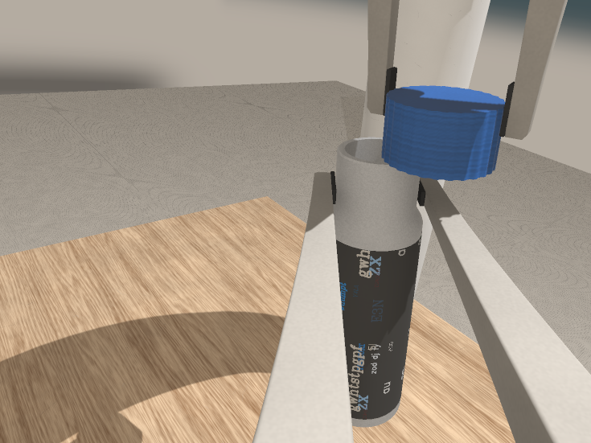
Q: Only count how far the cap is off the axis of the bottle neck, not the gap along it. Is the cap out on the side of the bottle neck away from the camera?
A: No
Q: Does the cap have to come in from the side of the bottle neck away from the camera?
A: No
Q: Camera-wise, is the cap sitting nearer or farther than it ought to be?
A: nearer
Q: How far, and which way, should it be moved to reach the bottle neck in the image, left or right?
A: 17.5 mm left
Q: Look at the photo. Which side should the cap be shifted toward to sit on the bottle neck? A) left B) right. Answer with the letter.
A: A
